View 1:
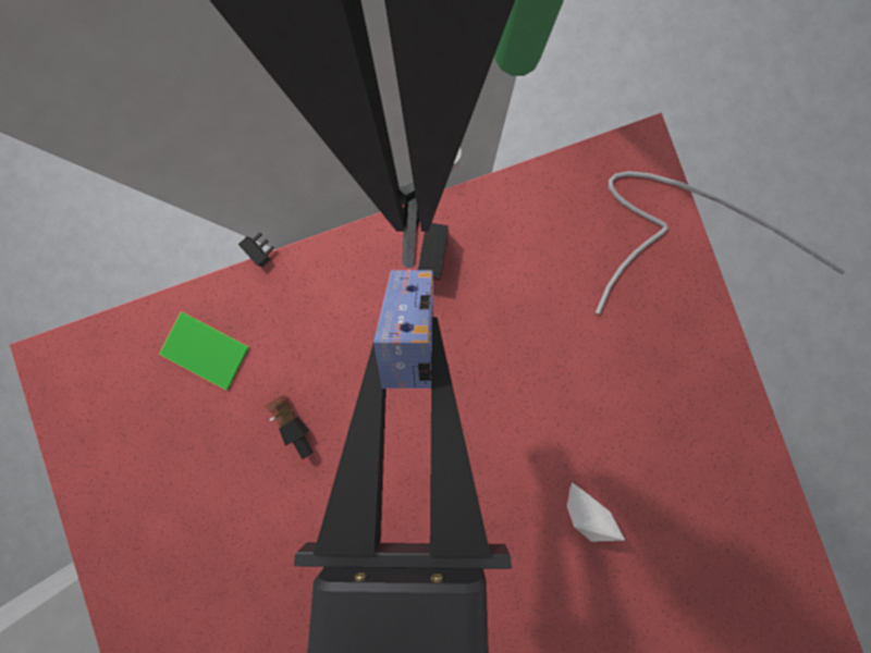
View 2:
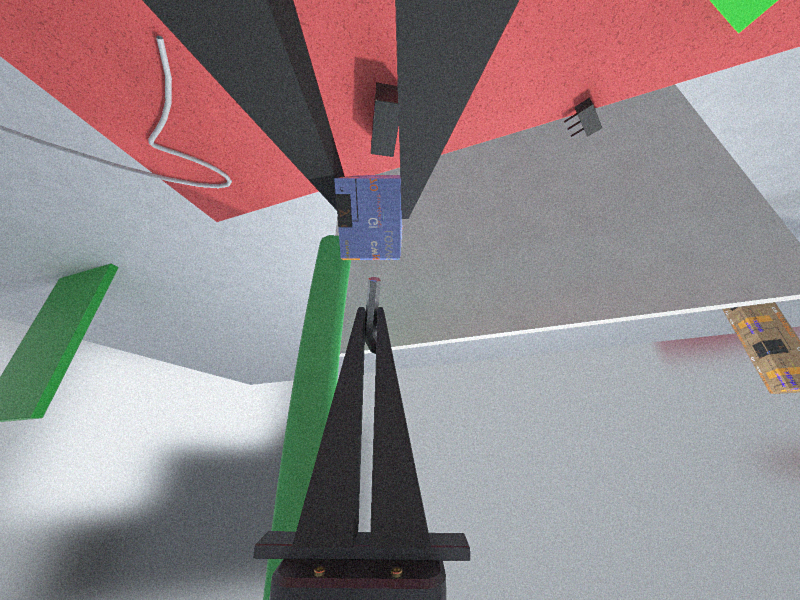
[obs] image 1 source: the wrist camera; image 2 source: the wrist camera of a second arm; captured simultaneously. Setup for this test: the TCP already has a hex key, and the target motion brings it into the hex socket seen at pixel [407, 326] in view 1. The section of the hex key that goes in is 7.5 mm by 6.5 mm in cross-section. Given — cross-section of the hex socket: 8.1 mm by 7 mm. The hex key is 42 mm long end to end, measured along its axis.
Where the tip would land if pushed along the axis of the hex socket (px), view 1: (411, 298)
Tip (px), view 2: (374, 278)
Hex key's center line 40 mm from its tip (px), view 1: (413, 185)
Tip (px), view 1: (408, 265)
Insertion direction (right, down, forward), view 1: [0.02, 0.78, 0.62]
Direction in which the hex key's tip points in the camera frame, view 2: [0.12, -0.92, -0.37]
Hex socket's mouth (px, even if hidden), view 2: (368, 254)
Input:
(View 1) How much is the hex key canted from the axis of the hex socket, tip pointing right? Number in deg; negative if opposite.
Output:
-7
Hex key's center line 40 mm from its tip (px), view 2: (369, 339)
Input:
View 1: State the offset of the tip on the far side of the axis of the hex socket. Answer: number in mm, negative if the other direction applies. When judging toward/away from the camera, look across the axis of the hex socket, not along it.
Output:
24
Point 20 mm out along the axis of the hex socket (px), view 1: (404, 293)
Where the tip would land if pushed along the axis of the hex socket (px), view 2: (373, 242)
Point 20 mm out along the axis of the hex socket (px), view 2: (370, 293)
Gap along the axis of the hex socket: 21 mm
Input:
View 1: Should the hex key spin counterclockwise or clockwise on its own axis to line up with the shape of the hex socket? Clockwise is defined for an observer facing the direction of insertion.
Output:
Counterclockwise
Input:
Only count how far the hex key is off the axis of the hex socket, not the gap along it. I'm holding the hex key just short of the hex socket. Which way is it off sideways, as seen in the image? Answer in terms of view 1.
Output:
Right.
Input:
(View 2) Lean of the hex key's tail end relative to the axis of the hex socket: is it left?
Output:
Yes
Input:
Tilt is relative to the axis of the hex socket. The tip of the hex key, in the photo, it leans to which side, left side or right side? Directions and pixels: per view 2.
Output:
right
